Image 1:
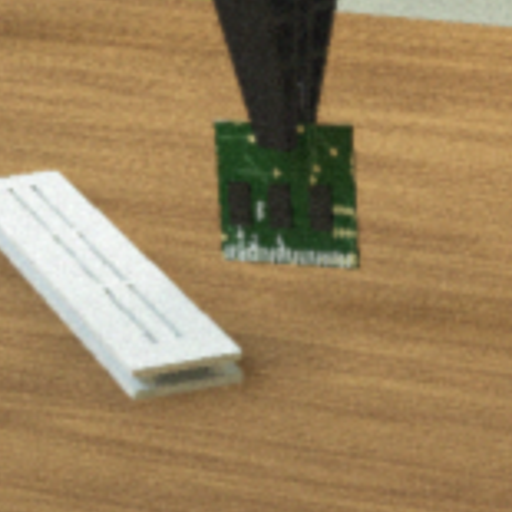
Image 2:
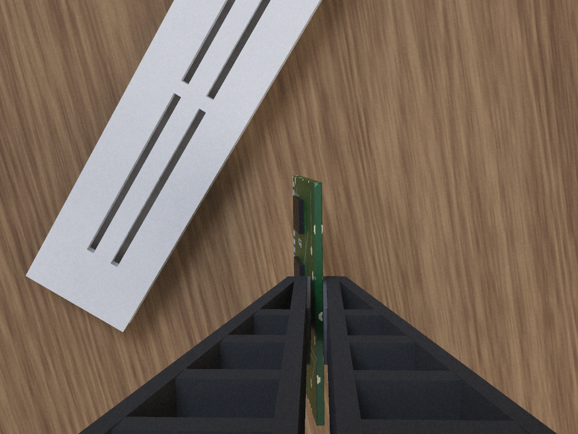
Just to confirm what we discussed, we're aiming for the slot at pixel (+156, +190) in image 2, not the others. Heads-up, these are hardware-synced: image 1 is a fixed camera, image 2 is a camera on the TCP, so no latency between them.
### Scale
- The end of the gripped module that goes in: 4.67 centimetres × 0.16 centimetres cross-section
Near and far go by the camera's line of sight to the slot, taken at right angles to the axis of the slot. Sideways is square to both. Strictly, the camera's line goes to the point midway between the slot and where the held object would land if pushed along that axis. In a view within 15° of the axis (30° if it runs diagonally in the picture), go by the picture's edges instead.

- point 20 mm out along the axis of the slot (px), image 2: (134, 206)
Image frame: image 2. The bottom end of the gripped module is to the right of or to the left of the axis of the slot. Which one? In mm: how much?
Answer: 40.4 mm right
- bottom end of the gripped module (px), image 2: (297, 269)
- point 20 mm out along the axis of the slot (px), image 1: (149, 239)
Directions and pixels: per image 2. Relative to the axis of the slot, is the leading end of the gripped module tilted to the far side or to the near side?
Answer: far side
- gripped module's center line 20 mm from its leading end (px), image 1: (285, 191)
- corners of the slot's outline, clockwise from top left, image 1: (125, 284), (132, 283), (186, 338), (178, 339)
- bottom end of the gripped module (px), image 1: (290, 264)
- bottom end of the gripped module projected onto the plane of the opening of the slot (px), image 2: (297, 262)
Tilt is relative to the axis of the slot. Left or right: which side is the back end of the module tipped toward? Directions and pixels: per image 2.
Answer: Right
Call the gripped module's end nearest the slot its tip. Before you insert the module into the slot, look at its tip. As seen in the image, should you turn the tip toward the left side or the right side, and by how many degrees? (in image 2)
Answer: The right side, 3 degrees
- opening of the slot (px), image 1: (155, 310)
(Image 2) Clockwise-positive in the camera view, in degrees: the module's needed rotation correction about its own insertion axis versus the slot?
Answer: 32°
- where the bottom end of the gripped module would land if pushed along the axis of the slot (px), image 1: (291, 284)
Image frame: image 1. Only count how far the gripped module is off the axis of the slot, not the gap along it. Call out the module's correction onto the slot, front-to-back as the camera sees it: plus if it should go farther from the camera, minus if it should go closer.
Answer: -15.3 mm
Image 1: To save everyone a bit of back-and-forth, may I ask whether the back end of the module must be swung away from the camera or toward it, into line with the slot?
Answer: Toward
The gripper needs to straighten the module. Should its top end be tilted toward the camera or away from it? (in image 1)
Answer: toward
